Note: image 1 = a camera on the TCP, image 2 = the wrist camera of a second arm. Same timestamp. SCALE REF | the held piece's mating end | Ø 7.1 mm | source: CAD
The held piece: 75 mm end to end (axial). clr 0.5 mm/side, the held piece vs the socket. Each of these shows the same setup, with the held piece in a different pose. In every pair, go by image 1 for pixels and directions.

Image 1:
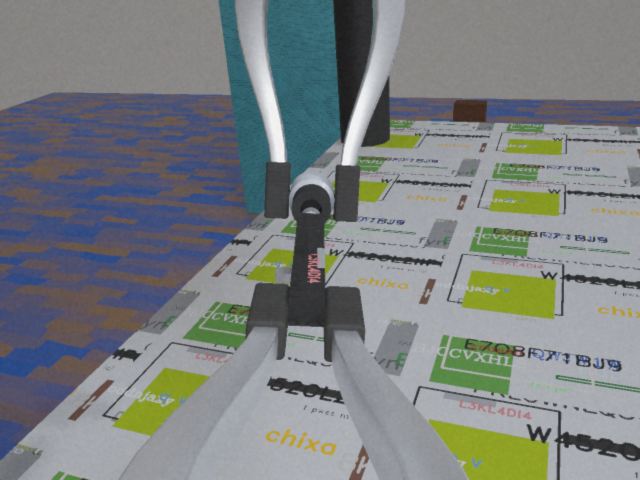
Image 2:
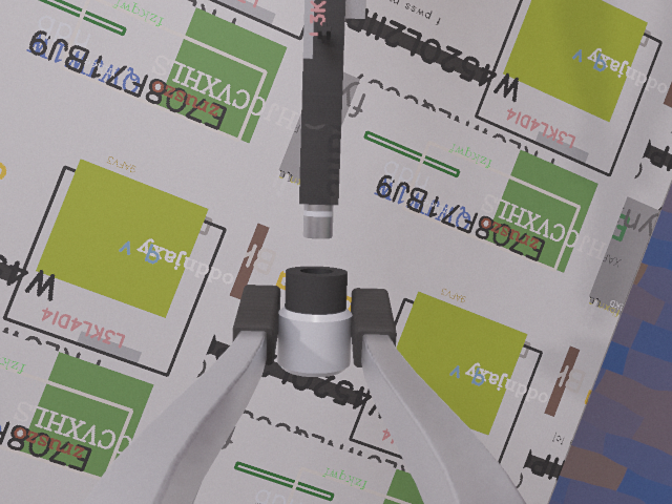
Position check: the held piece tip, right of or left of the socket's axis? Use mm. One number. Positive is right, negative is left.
0.0
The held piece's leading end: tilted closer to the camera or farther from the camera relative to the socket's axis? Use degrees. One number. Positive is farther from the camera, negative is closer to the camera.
0.0
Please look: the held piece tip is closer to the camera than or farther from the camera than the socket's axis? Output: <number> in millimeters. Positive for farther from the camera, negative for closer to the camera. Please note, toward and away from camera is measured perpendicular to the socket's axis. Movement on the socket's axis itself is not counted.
0.0
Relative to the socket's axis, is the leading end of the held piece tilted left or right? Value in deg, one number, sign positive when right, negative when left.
0.0
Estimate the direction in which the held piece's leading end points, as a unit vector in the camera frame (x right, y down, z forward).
[0.01, -0.35, 0.94]

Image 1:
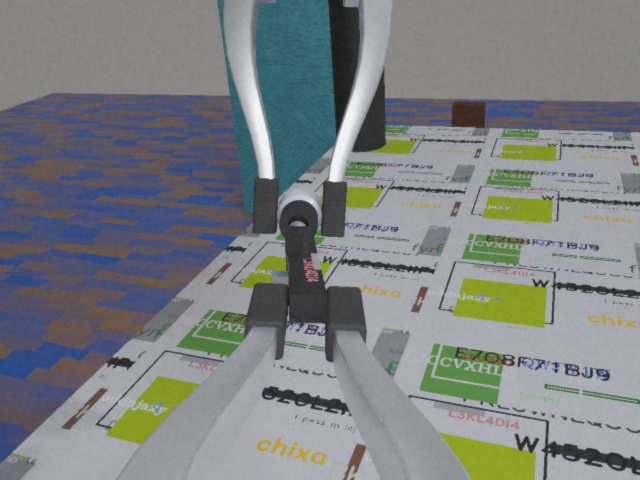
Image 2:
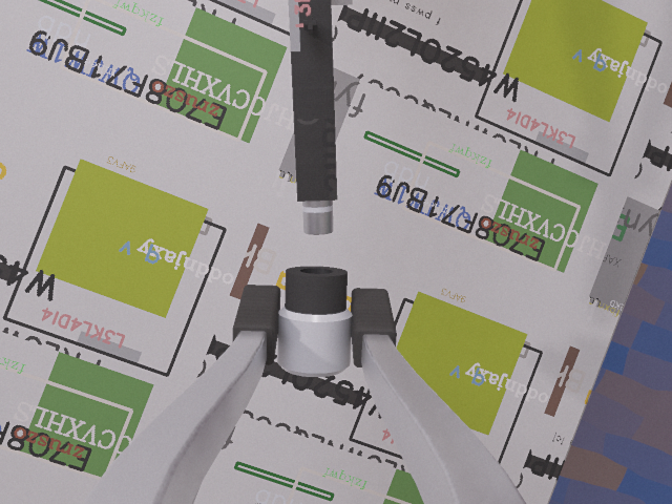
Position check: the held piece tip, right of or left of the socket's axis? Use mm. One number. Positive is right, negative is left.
-0.3
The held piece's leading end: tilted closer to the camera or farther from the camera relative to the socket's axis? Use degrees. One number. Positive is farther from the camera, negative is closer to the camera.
5.2
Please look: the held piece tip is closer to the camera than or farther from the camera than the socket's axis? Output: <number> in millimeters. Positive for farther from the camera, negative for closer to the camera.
-1.4
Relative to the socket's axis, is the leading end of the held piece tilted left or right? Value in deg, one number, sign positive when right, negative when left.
-3.6
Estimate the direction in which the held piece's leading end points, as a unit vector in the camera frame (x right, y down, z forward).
[-0.07, -0.27, 0.96]

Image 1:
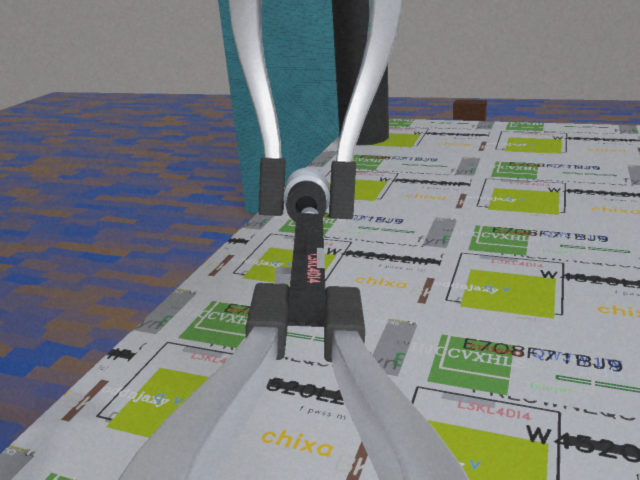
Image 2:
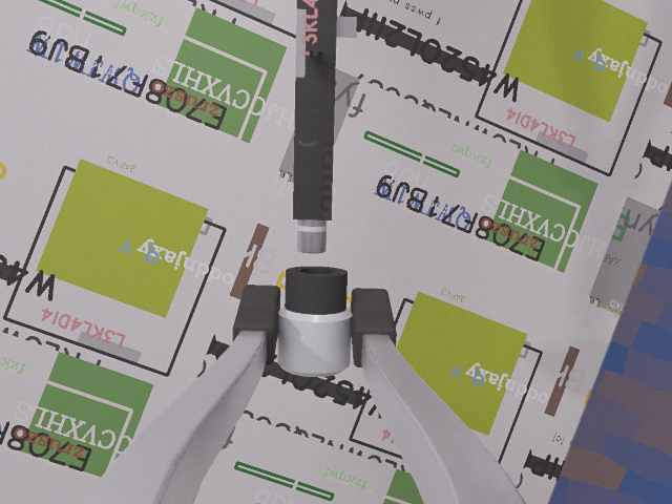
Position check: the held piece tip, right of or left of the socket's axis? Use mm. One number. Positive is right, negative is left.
1.5
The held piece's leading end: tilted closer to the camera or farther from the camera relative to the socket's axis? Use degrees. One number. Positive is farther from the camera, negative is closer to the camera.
0.0
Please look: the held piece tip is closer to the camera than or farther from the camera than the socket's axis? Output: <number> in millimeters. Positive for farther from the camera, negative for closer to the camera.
2.4
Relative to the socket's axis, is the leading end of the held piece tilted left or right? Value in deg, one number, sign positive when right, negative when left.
-0.4
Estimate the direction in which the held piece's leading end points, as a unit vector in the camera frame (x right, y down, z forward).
[0.00, -0.35, 0.94]

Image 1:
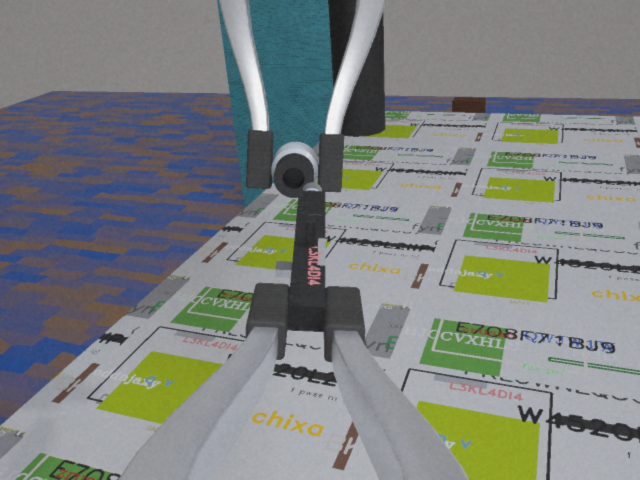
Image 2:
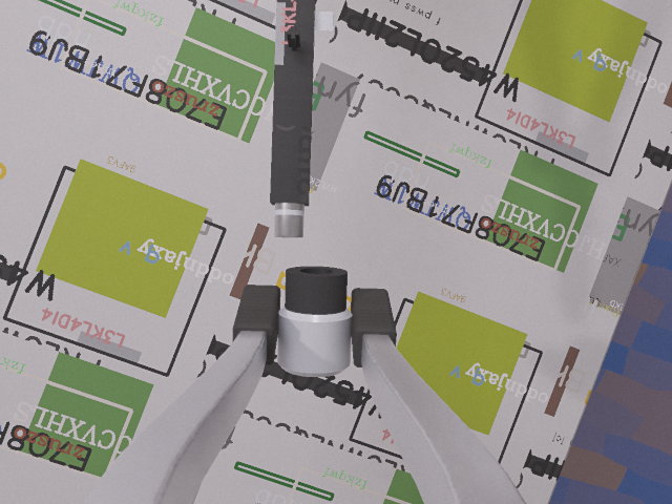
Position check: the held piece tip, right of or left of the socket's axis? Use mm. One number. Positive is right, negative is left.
7.2
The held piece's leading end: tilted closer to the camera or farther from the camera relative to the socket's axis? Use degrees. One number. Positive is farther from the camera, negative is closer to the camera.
-8.8
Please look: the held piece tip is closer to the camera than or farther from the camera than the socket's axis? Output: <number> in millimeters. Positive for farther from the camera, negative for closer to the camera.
1.8
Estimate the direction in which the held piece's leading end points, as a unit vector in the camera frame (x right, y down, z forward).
[0.02, -0.49, 0.87]

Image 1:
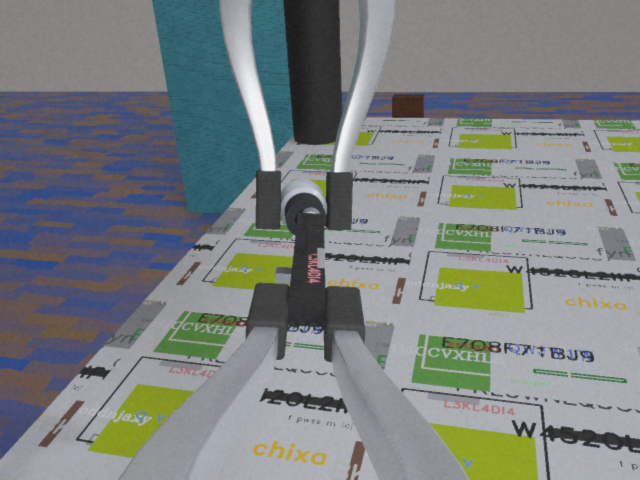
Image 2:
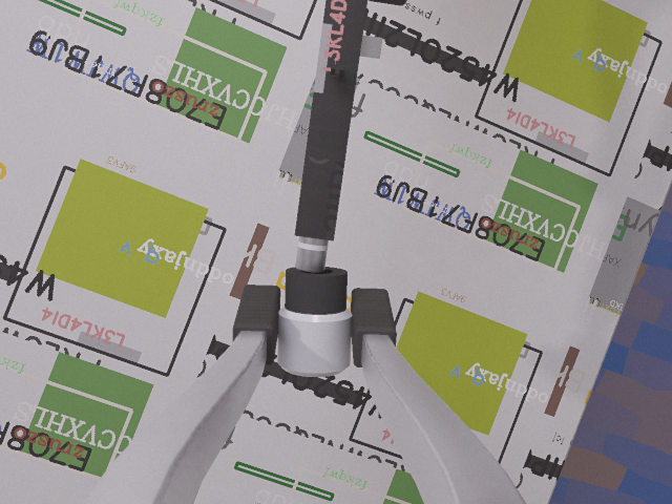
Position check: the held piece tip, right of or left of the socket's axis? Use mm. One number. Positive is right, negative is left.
2.0
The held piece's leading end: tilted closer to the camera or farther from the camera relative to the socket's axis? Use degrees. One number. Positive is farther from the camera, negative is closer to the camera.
1.9
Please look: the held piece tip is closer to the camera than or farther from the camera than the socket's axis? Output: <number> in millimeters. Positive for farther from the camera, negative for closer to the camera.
-0.7
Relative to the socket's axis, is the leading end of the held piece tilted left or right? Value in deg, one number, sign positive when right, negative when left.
5.7
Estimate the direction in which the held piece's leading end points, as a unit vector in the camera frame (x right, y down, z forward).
[0.01, -0.35, 0.94]

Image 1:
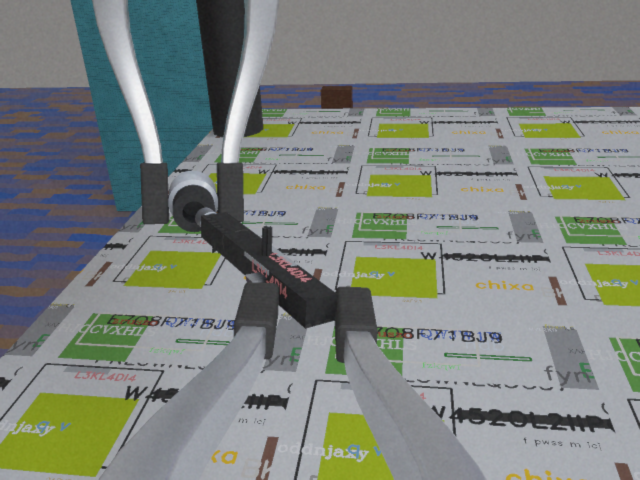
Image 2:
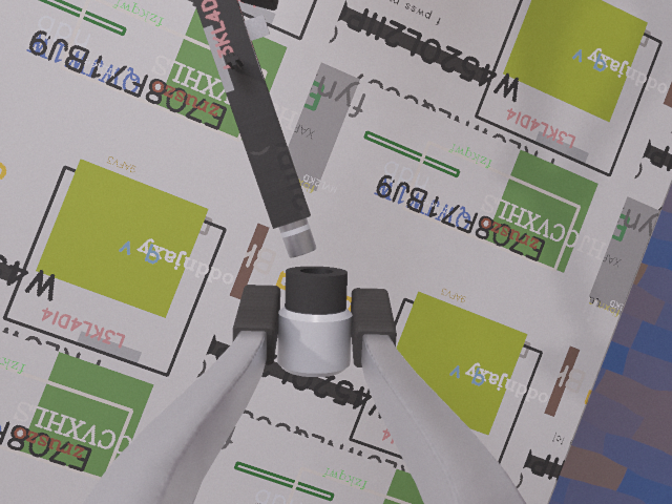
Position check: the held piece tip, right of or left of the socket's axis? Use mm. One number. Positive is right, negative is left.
3.4
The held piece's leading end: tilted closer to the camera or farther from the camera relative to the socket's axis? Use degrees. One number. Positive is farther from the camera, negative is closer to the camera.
-2.3
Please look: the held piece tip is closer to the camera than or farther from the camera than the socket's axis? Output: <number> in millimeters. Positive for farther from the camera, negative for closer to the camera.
0.6
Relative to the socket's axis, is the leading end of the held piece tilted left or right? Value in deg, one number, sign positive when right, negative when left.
-20.4
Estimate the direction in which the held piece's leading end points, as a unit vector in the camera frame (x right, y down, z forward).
[-0.53, -0.34, 0.77]
